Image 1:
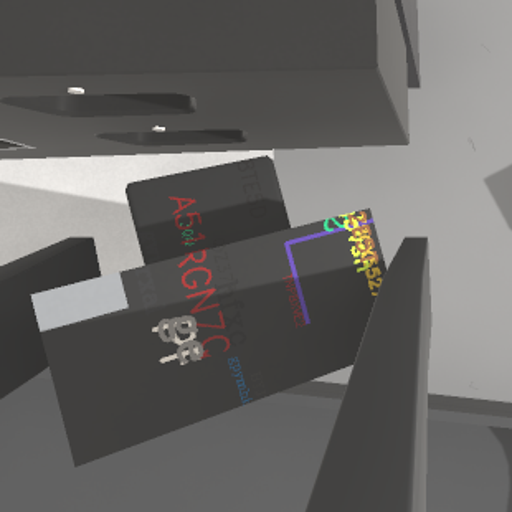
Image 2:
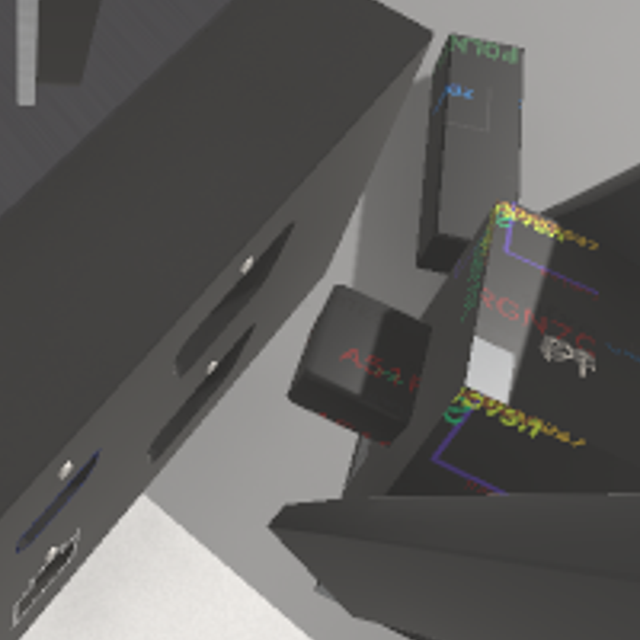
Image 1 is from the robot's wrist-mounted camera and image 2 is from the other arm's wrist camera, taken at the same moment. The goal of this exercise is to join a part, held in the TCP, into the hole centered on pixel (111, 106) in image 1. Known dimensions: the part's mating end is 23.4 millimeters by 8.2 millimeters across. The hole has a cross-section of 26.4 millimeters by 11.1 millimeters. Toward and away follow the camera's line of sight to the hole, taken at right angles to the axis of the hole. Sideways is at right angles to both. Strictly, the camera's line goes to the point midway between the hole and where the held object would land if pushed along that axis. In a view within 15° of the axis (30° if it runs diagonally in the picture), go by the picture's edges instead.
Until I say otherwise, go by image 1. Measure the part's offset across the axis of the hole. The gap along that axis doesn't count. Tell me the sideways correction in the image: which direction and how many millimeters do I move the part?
Left, 13.4 mm
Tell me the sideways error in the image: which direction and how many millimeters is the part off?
Right, 13.4 mm
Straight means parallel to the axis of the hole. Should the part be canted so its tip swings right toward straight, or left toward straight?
Right
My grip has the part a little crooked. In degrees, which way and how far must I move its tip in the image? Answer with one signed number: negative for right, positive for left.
-14°
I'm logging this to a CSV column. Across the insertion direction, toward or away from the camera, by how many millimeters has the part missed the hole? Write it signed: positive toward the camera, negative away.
-6.1
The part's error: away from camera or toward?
Away from the camera.
